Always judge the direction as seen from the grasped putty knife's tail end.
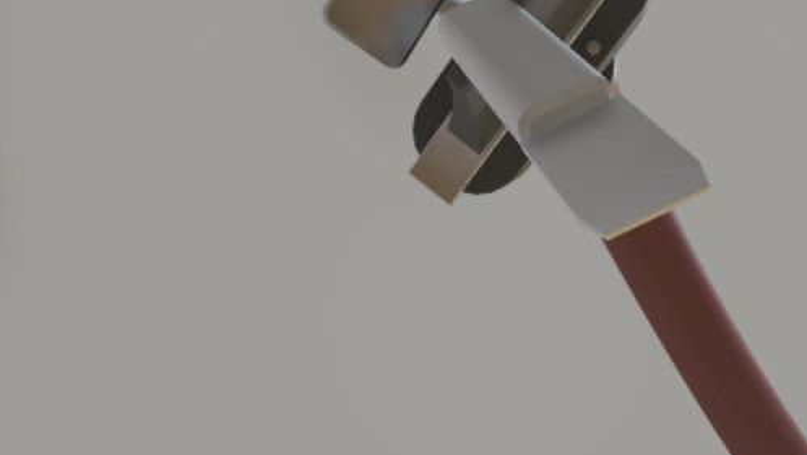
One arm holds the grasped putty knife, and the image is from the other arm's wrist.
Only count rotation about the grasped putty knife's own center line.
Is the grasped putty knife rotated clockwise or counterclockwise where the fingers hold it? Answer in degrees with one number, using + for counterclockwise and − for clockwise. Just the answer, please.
31
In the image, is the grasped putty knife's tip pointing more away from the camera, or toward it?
toward
